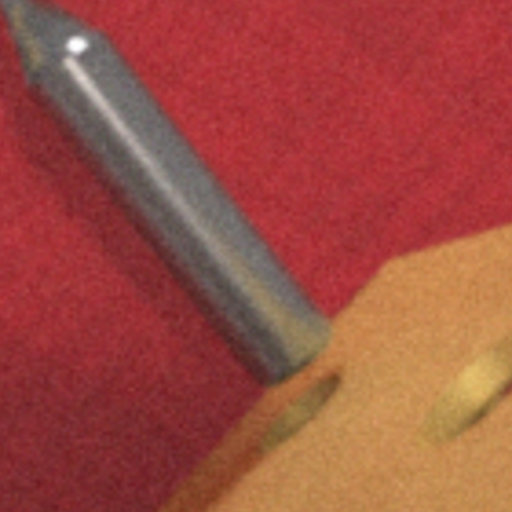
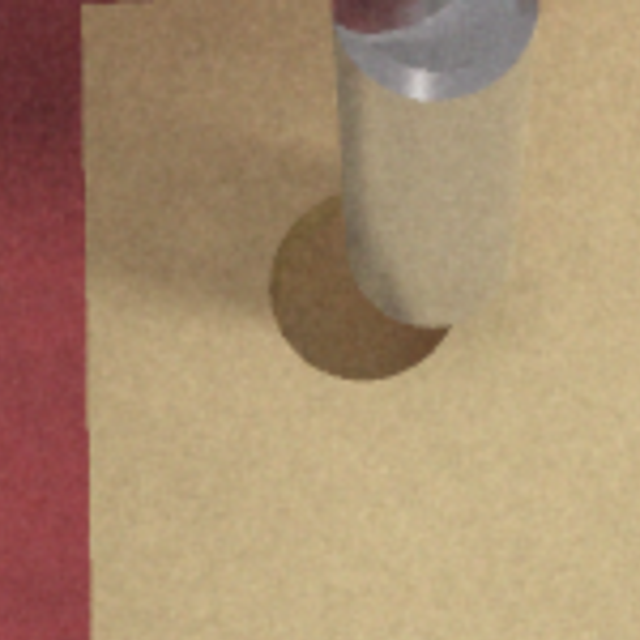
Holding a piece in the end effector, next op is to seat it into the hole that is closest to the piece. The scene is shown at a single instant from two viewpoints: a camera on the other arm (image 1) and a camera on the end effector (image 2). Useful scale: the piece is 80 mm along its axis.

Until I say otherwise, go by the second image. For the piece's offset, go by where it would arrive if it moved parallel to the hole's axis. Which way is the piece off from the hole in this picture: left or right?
right
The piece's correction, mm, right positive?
-4.0 mm
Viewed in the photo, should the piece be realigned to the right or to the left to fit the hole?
Left
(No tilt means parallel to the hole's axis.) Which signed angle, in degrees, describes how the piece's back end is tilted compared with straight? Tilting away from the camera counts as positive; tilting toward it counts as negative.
-2°
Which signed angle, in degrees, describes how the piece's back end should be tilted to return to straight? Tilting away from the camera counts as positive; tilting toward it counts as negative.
+2°
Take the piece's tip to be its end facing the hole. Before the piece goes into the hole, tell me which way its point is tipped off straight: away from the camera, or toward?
Away
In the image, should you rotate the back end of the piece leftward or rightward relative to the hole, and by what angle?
Leftward, 5°
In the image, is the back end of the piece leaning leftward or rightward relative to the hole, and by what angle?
Rightward, 5°
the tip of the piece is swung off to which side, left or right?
left
